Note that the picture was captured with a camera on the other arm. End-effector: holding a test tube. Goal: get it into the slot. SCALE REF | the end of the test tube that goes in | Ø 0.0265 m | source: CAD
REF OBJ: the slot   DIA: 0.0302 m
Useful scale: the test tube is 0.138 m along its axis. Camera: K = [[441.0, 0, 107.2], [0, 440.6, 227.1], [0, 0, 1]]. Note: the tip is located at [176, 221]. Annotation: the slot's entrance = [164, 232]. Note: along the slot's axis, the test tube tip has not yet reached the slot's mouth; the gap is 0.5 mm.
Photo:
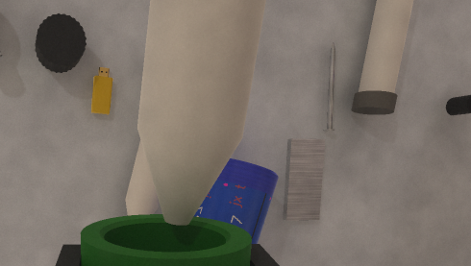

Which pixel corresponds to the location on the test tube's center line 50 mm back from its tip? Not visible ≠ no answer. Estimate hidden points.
[204, 20]
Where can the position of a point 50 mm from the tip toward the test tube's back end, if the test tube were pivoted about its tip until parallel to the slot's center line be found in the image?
[183, 21]
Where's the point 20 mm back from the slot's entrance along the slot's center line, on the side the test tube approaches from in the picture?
[166, 151]
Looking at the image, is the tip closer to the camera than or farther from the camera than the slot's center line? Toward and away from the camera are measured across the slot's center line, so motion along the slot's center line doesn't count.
Farther
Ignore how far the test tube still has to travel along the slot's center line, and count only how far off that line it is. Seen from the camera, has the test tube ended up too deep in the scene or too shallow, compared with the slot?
Too deep
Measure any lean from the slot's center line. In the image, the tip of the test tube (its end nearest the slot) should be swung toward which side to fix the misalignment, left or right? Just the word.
right
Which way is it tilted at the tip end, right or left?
left
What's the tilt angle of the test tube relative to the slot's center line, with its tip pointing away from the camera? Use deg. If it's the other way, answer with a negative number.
2
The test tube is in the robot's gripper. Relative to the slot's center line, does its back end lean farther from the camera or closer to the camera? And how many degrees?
Closer, 2°
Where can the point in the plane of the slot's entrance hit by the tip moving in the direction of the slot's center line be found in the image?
[176, 223]
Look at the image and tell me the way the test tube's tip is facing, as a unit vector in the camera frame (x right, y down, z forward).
[-0.08, 0.95, 0.30]
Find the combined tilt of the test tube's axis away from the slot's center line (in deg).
6°
